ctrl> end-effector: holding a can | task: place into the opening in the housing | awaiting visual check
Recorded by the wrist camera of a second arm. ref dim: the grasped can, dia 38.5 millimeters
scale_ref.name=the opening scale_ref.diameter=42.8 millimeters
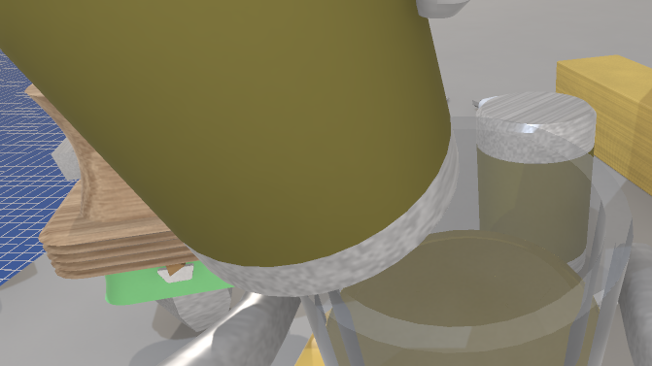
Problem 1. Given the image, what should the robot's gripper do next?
Swing the can's back end 9° right and 7° farther from the camera, pivoting on its leading end. Move the can 18 mm right and 4 mm closer to the camera. Then push it straight in.
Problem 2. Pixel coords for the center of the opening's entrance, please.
(460, 211)
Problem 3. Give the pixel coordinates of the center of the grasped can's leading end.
(328, 188)
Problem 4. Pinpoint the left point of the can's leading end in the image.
(209, 216)
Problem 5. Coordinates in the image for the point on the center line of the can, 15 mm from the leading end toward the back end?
(284, 106)
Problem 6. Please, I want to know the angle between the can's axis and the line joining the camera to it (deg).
47
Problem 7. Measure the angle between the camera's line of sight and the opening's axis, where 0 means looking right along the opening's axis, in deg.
49
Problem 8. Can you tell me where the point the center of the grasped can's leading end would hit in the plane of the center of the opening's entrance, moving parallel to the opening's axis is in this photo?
(333, 207)
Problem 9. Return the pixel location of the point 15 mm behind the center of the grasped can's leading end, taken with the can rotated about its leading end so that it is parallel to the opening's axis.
(304, 93)
